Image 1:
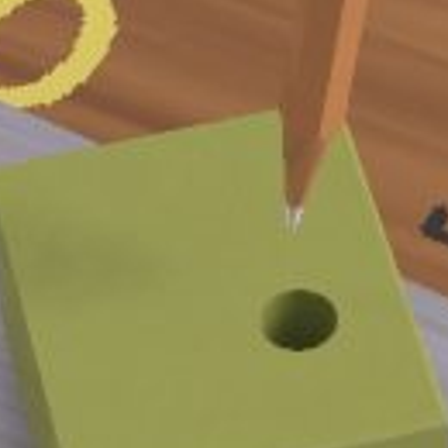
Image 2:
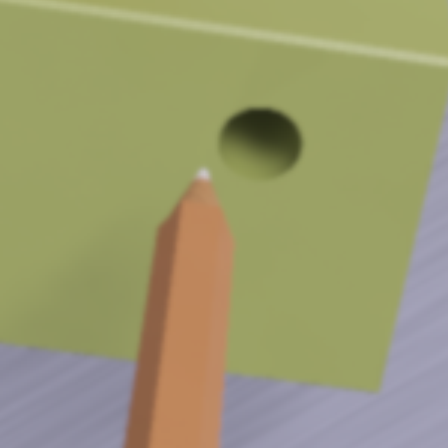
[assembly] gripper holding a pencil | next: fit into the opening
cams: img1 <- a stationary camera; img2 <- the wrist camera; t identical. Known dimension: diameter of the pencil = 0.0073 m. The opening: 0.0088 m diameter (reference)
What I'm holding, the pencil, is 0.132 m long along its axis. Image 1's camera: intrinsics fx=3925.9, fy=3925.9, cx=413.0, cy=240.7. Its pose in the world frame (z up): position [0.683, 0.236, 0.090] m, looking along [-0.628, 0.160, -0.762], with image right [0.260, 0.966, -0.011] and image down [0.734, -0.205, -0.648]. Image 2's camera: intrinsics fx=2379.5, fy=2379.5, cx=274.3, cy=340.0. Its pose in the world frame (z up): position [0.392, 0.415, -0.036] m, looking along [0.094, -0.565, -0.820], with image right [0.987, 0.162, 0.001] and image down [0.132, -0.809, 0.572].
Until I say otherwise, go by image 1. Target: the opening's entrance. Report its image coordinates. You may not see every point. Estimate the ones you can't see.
(298, 320)
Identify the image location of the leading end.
(290, 229)
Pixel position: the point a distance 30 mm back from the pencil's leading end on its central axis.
(327, 28)
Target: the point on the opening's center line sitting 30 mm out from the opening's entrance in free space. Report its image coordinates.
(289, 140)
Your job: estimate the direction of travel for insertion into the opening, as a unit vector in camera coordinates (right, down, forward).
[0.01, 0.65, 0.76]
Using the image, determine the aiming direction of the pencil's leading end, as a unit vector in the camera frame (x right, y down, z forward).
[-0.15, 0.71, 0.69]
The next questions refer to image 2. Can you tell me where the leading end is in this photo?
(203, 172)
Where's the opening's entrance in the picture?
(260, 144)
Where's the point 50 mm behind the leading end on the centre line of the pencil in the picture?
(178, 386)
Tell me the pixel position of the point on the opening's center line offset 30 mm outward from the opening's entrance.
(259, 306)
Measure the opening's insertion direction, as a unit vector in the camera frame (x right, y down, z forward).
[0.00, -0.57, 0.82]
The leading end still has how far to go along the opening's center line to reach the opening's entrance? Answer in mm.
8.7 mm
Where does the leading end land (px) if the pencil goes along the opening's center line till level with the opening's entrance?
(205, 129)
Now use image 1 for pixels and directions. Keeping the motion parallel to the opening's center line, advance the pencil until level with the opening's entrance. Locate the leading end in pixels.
(292, 279)
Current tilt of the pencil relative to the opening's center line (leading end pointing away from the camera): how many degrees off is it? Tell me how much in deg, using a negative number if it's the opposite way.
-5
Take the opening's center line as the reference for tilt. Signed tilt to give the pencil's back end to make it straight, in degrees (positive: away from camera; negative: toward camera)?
-5°
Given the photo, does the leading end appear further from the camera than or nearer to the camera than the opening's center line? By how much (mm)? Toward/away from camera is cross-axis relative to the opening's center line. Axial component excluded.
further, 5.9 mm
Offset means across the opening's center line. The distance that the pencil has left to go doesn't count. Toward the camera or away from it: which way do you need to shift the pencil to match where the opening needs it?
Toward
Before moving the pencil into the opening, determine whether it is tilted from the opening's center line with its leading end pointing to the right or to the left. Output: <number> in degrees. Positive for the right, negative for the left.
-10
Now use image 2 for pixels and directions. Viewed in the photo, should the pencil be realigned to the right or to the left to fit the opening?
Right
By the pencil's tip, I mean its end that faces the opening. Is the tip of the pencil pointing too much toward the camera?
No
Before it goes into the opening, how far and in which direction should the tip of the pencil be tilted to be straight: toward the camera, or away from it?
11° toward the camera
